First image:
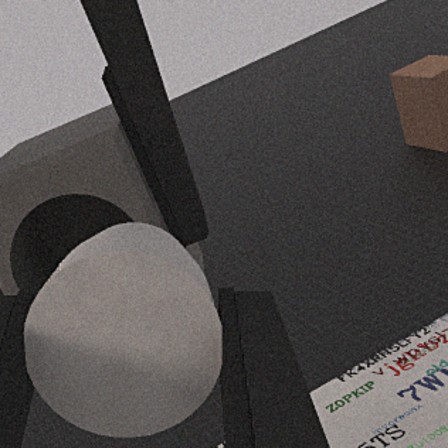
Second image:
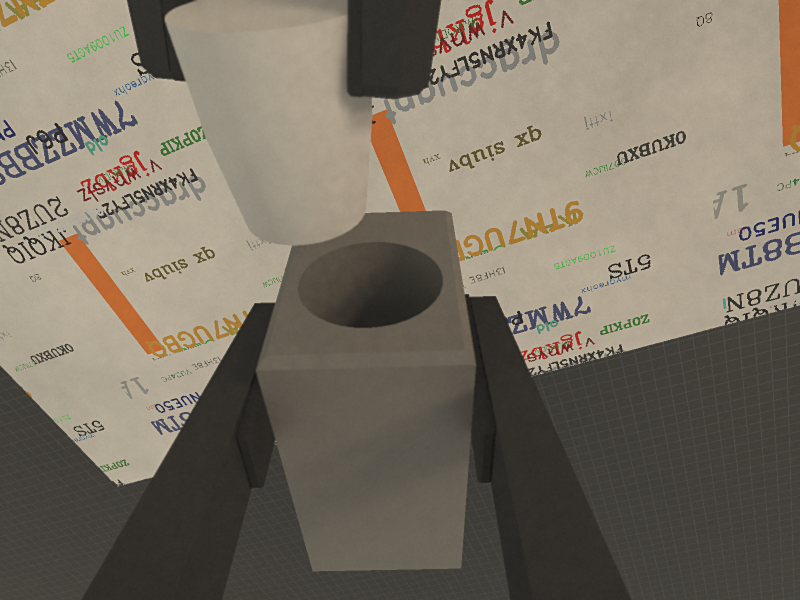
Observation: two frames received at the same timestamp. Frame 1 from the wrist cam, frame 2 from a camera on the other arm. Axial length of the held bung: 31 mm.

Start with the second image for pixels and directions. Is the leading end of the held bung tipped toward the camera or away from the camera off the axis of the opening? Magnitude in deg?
Away, 2 degrees

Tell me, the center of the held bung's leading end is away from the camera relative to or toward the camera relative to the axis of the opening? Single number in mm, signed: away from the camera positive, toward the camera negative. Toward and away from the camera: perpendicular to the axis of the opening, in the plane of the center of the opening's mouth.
5.2

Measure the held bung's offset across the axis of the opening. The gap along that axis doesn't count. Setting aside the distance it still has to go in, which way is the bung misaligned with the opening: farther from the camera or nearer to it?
Farther

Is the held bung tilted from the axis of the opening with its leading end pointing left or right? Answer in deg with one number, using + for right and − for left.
1

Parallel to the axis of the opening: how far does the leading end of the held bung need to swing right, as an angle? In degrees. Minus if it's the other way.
-1

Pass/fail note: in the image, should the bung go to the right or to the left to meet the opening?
To the right

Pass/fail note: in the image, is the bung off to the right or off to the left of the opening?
Off to the left
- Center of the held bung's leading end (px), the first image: (134, 280)
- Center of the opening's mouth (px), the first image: (79, 261)
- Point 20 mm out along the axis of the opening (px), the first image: (64, 299)
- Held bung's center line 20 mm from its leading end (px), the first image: (128, 320)
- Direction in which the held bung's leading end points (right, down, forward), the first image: [-0.01, -0.29, 0.96]
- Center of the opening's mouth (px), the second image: (370, 280)
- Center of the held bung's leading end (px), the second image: (306, 211)
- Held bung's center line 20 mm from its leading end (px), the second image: (284, 89)
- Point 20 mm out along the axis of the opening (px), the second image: (361, 173)
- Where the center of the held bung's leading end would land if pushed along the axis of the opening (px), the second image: (315, 270)
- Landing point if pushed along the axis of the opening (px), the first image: (137, 259)
